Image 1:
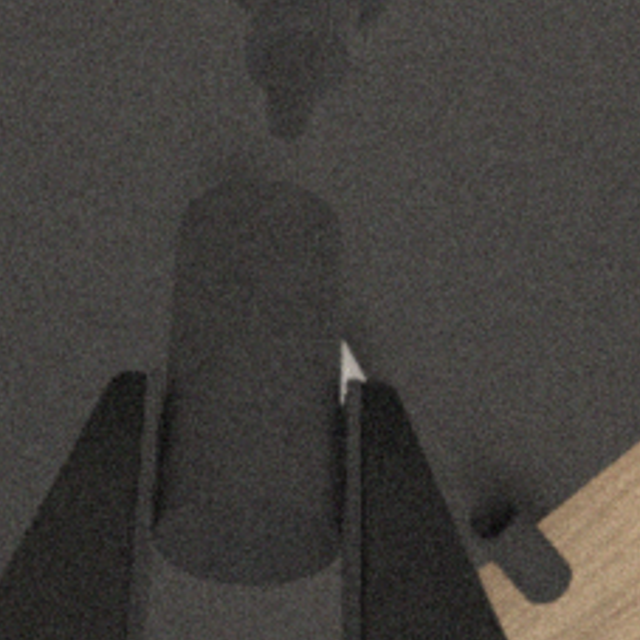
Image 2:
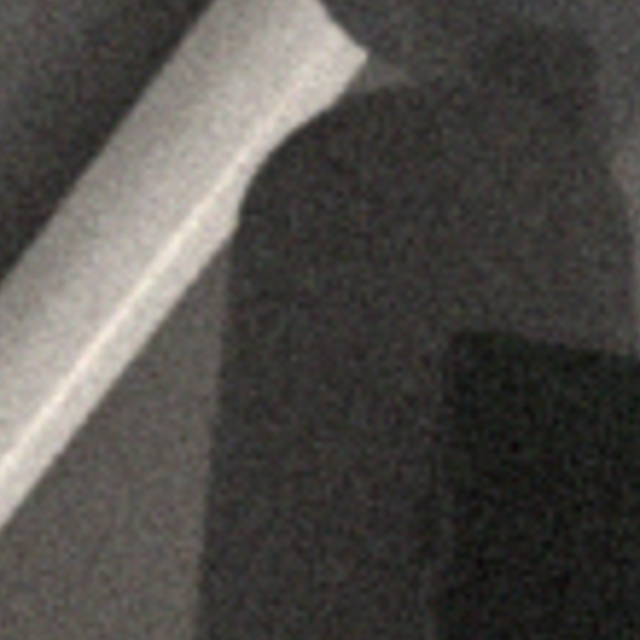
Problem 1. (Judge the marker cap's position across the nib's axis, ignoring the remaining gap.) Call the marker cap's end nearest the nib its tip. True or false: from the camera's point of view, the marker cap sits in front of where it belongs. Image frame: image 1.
False
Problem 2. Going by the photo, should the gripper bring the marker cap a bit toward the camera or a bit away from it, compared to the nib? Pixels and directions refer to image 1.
A bit toward the camera, 8 mm.
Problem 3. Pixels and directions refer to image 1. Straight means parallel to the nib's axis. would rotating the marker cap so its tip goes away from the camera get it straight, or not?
yes
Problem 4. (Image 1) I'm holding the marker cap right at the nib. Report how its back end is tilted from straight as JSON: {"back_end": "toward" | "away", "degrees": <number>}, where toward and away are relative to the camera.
{"back_end": "away", "degrees": 6}
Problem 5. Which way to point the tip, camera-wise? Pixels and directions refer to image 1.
Away from the camera.
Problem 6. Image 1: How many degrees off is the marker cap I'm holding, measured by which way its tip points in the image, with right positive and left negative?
-5°
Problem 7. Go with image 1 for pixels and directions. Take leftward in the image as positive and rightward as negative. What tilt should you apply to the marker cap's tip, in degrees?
-5°
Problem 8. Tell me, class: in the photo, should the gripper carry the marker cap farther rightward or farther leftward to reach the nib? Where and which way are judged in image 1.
It should carry it farther rightward.
